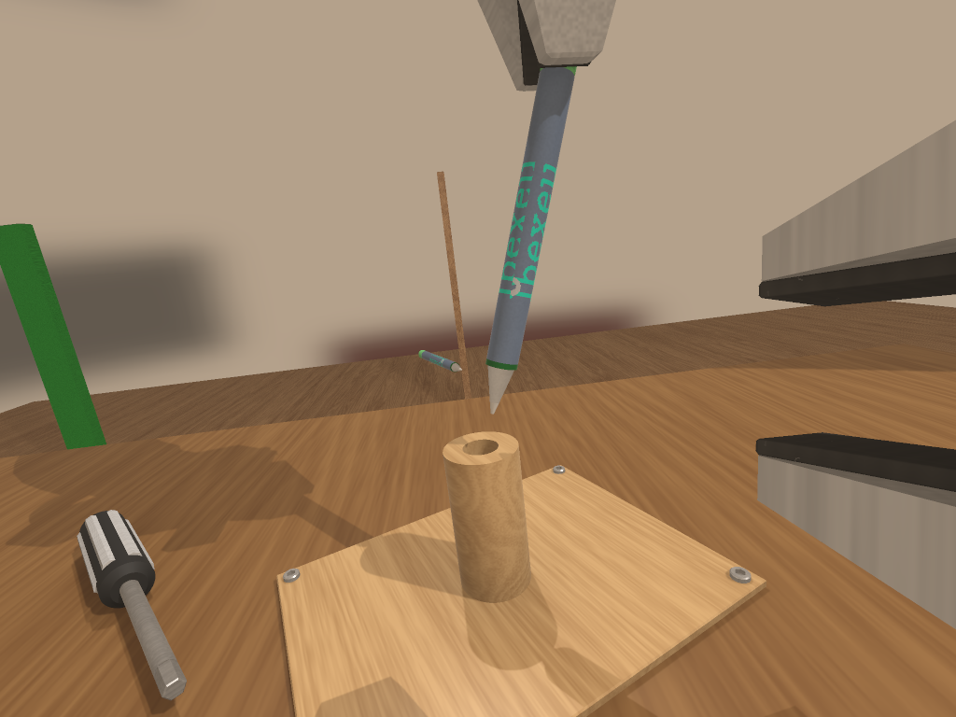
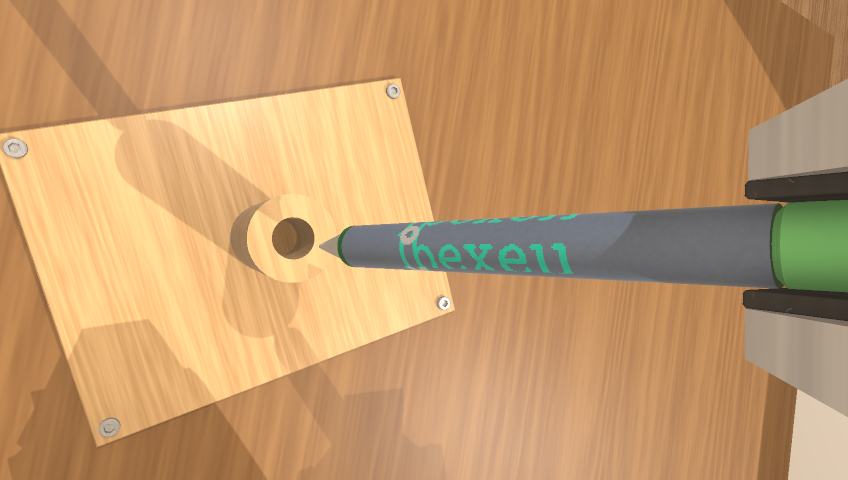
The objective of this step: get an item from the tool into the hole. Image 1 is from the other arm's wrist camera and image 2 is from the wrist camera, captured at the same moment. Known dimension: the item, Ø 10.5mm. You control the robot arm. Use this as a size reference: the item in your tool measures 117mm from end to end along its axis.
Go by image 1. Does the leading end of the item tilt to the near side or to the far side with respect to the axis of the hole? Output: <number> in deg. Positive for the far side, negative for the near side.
-5
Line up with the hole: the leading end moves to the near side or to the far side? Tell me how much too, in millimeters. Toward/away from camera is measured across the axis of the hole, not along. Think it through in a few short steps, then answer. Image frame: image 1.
Leading end at [492, 413], hole at [480, 447]
Gap along the axis ≈ 12.0 mm
Pushed straight in, it lands at [495, 446]
Its miss has a component of 1.3 px to the near side
Scale that way ≈ 1.24 px/mm
Offset = 1.3 / 1.24 = 1.0 mm
Final answer: far side, 1.0 mm
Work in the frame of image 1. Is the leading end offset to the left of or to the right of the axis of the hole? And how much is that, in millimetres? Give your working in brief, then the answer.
Leading end at [492, 413], hole at [480, 447]
Gap along the axis ≈ 12.0 mm
Pushed straight in, it lands at [495, 446]
Its miss has a component of 15.3 px right
Scale that way ≈ 2.93 px/mm
Offset = 15.3 / 2.93 = 5.2 mm
Final answer: right, 5.2 mm
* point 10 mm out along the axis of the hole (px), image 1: [477, 419]
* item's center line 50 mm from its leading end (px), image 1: [521, 262]
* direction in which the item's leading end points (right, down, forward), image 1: [-0.18, 0.97, 0.15]
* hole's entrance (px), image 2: [293, 238]
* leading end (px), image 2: [320, 246]
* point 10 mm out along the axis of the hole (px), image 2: [301, 238]
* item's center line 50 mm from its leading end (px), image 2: [452, 246]
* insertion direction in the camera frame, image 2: [-0.44, -0.01, 0.90]
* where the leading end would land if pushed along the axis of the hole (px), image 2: [310, 245]
